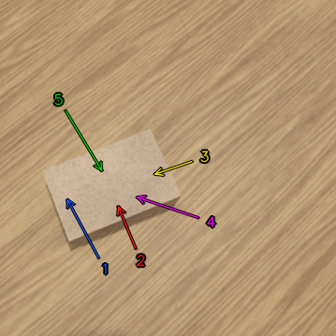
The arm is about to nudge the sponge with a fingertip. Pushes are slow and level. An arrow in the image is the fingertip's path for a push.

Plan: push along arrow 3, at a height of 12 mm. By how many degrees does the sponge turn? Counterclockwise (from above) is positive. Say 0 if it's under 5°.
0
